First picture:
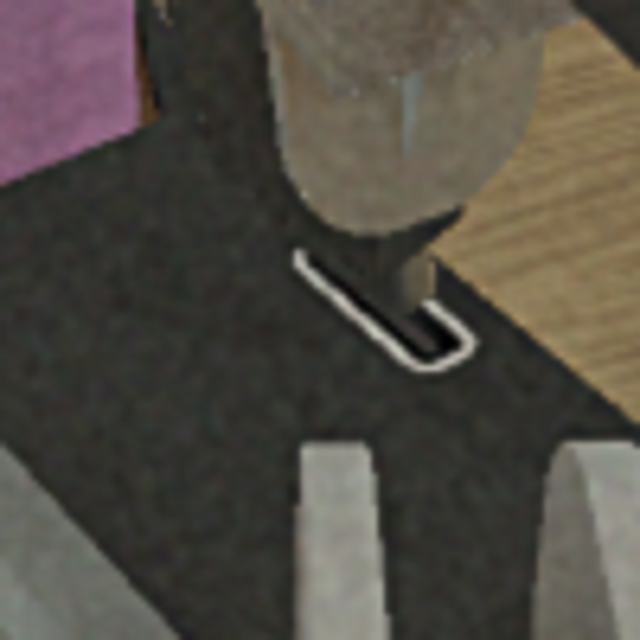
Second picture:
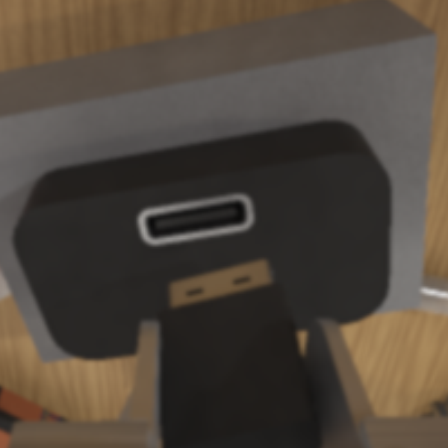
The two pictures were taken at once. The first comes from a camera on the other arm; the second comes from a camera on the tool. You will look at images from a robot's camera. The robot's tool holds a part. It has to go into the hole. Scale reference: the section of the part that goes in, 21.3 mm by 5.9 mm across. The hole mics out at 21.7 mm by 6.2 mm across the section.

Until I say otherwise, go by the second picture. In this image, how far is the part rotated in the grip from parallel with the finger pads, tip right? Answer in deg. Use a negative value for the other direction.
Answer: -2.9
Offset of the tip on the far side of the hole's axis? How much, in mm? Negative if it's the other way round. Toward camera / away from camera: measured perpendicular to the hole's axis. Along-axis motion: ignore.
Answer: 7.3
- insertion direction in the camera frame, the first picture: [-0.01, 0.74, 0.67]
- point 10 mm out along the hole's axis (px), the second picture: (196,244)
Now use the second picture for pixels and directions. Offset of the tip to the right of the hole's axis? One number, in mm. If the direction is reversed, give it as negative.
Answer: 4.1
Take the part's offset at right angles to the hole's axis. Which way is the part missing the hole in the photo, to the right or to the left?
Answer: It's missing it to the right.
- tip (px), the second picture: (219,280)
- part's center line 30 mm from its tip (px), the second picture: (237,408)
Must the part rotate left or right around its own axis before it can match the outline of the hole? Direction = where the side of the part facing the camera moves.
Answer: right
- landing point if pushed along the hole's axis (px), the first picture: (342,346)
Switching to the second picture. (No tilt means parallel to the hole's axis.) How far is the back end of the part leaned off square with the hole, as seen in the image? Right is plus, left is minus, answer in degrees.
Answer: 2.6°
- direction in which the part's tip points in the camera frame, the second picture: [-0.07, -0.74, 0.66]
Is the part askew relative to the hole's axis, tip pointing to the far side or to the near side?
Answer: near side
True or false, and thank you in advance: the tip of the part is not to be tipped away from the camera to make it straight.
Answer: False
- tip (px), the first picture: (346,252)
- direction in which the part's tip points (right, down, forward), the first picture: [0.14, 0.63, 0.76]
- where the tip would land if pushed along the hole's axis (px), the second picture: (216,248)
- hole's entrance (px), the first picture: (382,301)
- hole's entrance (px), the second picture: (195,219)
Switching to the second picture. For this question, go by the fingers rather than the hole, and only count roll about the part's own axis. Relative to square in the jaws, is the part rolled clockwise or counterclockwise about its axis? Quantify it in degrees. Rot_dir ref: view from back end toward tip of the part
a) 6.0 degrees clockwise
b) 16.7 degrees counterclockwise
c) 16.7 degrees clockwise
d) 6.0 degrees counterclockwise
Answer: b
